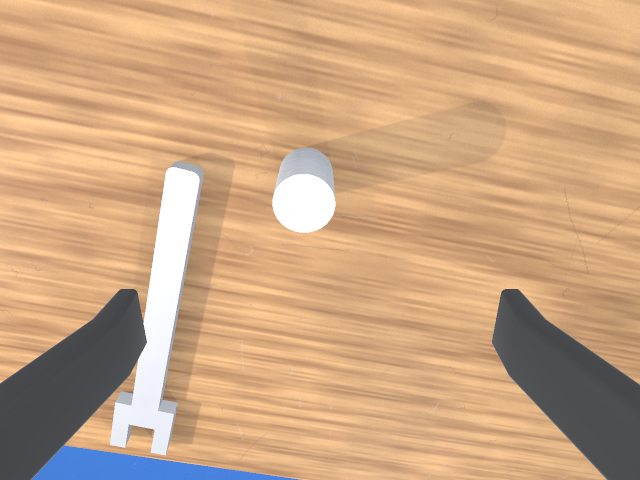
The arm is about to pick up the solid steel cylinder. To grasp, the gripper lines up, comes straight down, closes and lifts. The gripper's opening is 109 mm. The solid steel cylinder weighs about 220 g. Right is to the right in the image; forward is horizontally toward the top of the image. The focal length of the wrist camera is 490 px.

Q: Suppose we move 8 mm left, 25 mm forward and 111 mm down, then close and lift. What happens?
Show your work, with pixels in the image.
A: Open fingertips: (191, 144) and (414, 144)
Their height above the table: 14 mm
Way in: clear.
The fingers overlap it by 29 mm from their tips.
They only catch its edge, so the first finger pushes it aside.
Answer: A finger catches its edge, and pushes it aside.
